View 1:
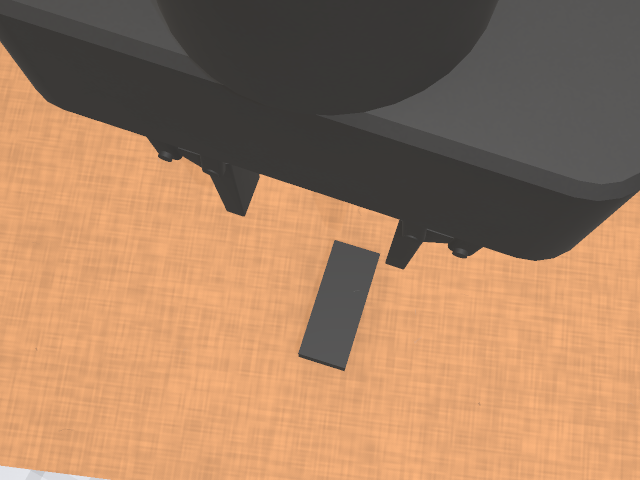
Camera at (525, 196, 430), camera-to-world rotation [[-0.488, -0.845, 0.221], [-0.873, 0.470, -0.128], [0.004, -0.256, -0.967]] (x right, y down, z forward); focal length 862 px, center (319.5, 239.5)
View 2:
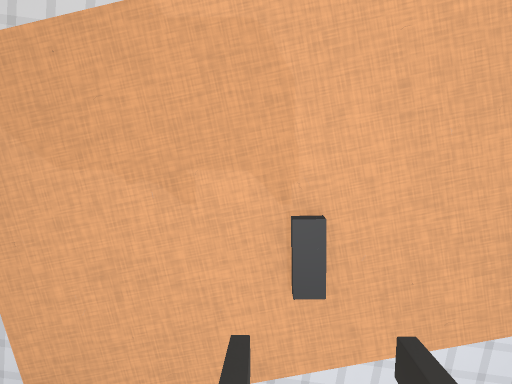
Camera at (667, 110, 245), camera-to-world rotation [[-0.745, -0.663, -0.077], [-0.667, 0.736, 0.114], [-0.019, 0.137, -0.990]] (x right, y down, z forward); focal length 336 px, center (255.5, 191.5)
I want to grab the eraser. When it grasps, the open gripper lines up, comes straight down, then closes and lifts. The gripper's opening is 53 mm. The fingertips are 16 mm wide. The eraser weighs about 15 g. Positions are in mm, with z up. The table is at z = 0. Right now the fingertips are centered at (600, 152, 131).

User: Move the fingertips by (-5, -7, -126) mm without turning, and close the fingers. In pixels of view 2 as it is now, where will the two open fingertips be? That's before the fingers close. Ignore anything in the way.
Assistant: (267, 248) and (340, 248)

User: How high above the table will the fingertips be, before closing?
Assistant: 5 mm

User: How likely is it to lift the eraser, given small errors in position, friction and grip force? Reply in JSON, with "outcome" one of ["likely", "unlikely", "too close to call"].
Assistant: {"outcome": "likely"}
